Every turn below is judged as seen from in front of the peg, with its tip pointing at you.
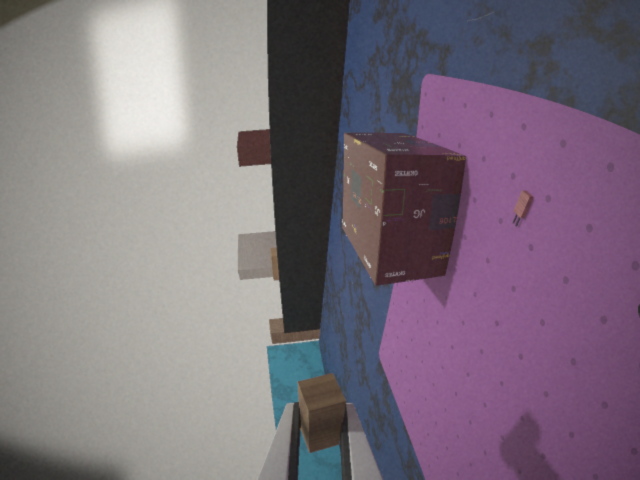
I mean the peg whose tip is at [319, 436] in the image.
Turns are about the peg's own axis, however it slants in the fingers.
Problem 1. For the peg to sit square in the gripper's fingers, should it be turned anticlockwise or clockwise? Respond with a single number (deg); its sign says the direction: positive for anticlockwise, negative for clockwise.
+18.5
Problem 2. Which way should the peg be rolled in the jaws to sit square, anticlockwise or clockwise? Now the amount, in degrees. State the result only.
18.5° anticlockwise
